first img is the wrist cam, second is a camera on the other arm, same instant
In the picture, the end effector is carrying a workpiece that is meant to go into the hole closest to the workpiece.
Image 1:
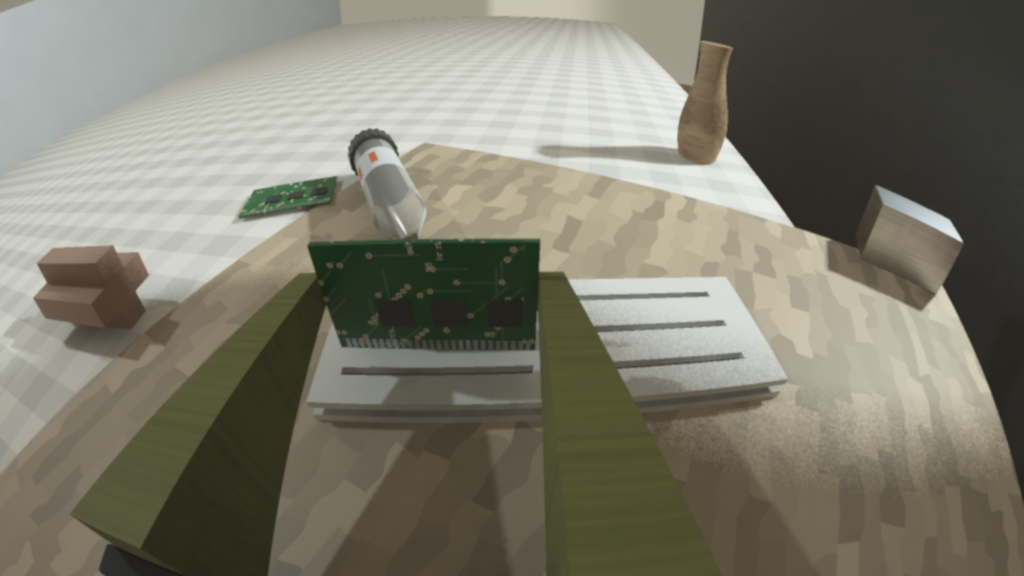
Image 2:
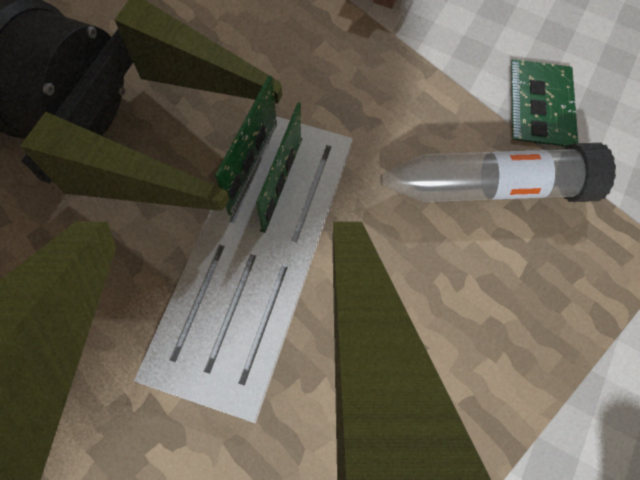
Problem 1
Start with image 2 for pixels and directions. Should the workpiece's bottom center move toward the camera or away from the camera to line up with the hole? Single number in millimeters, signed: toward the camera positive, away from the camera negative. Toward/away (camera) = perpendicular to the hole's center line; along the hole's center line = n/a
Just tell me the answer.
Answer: -1.5
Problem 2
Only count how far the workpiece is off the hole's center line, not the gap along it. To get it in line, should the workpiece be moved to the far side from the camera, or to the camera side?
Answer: To the far side from the camera, 1.5 mm.
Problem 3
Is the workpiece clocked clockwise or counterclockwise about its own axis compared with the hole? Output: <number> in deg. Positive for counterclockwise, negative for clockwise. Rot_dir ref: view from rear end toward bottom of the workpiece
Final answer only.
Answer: -3
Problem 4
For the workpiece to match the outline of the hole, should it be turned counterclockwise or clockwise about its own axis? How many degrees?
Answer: counterclockwise, 3°
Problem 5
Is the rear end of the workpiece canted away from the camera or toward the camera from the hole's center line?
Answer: away
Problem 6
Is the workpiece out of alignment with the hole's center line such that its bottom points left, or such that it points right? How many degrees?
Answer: right, 1°
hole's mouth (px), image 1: (435, 371)
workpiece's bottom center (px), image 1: (435, 348)
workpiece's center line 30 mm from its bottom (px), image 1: (420, 259)
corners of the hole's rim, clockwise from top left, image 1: (342, 367), (533, 365), (534, 373), (340, 374)
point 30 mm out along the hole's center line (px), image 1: (422, 288)
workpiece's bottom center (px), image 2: (253, 168)
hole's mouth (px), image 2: (252, 173)
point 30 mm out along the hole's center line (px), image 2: (246, 139)
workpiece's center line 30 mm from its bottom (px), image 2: (246, 130)
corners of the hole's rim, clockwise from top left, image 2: (268, 128), (274, 129), (234, 223), (228, 221)
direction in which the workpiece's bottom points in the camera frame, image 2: [-0.01, 0.41, 0.91]
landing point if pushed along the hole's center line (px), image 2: (255, 176)
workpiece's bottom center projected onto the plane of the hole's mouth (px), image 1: (438, 366)
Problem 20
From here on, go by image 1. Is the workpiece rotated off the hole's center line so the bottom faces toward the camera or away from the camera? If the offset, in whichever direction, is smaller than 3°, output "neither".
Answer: neither
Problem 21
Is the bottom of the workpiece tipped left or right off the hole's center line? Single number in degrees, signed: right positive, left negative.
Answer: 1
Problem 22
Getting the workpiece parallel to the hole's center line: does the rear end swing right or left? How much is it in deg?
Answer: right, 1°
